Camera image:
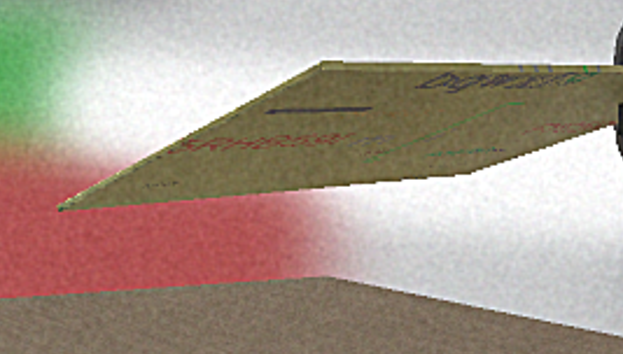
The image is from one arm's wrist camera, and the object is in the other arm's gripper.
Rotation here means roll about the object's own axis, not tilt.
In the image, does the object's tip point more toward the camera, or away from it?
Toward
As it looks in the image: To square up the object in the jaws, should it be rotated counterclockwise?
No
